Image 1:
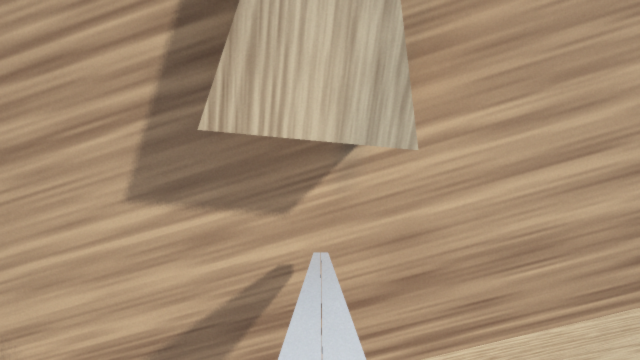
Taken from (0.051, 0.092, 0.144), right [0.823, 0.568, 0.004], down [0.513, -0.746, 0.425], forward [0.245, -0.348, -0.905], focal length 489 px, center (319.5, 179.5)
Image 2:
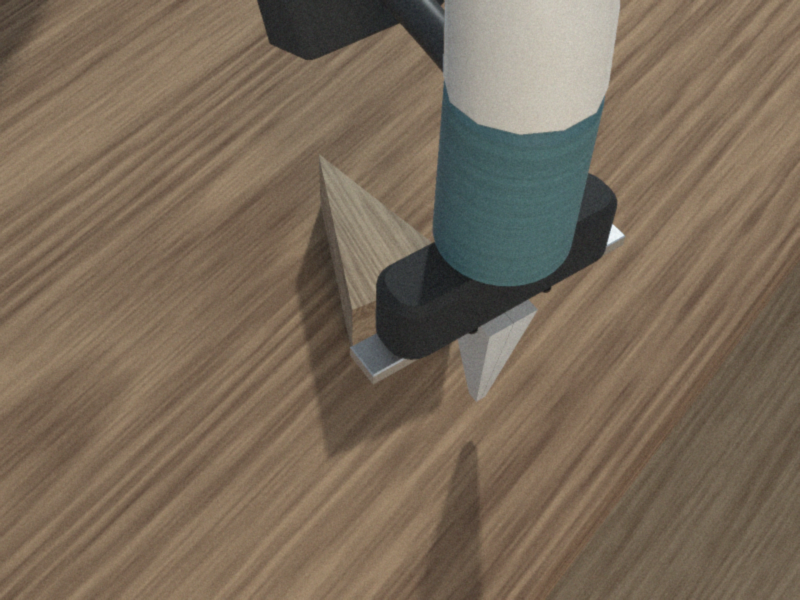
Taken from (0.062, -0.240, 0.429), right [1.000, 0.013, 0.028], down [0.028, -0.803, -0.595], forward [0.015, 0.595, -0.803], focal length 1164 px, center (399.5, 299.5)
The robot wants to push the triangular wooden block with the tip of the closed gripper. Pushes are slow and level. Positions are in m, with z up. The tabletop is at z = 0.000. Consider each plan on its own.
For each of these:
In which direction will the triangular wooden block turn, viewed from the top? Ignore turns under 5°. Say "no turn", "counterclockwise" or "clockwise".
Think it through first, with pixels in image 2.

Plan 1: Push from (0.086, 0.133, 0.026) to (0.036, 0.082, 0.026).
Center of mass: (375, 265)
Path: (436, 172) to (323, 255)
Looking along the push, its line passes 0.015 m right of the center of mass.
Pushing on the right turns it counterclockwise.
Answer: counterclockwise

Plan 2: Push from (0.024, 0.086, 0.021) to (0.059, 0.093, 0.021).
Center of mass: (375, 265)
Path: (298, 253) to (377, 242)
Looking along the push, its line passes 0.010 m left of the center of mass.
Pushing on the left turns it clockwise.
Answer: clockwise

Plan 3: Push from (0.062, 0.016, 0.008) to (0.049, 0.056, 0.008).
Center of mass: (375, 265)
Path: (378, 404) to (353, 326)
Looking along the push, its line passes 0.017 m left of the center of mass.
Pushing on the left turns it clockwise.
Answer: clockwise
